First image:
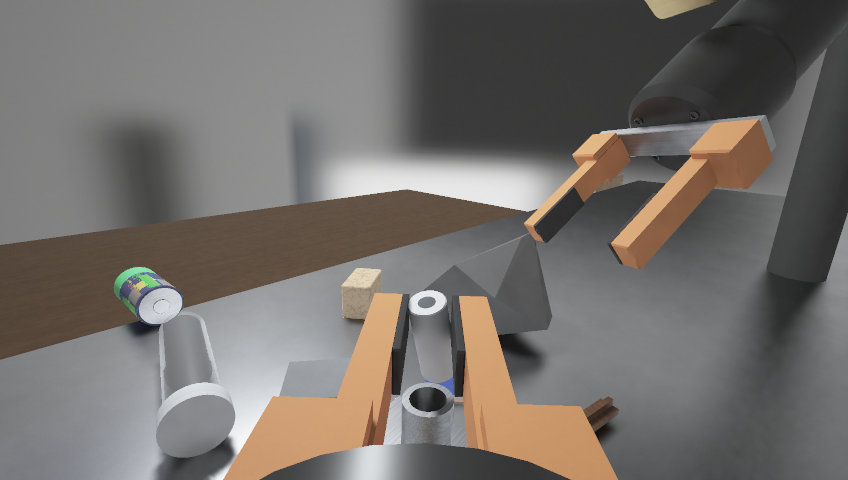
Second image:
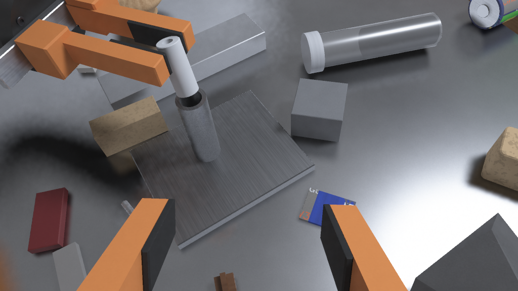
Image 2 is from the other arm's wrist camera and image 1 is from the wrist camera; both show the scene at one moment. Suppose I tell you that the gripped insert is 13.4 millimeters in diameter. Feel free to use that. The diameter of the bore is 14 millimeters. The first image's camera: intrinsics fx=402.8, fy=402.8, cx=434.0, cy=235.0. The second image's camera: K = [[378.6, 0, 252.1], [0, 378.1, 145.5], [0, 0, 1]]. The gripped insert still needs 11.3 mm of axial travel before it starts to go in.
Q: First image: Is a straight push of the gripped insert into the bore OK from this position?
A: Not yet. Swing the gripped insert's rear end 9° right and 15° farther from the camera, pivoting on its lower end. Shift the gripped insert 4 mm left and 3 mm closer to the camera. Then push it straight in.
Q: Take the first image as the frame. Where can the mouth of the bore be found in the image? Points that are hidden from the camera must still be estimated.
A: (428, 398)
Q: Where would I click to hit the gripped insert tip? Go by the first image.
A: (438, 368)
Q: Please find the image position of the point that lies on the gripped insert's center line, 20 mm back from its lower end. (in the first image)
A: (431, 328)
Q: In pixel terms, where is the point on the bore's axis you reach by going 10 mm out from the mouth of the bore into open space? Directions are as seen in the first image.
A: (428, 375)
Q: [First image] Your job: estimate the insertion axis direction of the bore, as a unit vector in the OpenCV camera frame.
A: [-0.03, 0.96, 0.27]
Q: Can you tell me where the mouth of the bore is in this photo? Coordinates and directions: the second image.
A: (190, 98)
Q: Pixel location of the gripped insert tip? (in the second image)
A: (187, 91)
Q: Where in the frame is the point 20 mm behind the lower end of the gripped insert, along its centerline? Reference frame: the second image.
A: (175, 60)
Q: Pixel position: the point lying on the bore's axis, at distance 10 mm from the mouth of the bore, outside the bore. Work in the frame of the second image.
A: (186, 87)
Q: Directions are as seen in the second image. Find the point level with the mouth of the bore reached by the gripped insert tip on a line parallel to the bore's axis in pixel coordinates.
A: (191, 103)
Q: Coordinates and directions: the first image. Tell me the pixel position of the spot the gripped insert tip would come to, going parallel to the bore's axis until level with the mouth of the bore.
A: (437, 394)
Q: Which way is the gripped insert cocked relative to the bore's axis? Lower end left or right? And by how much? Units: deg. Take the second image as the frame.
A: 4° right
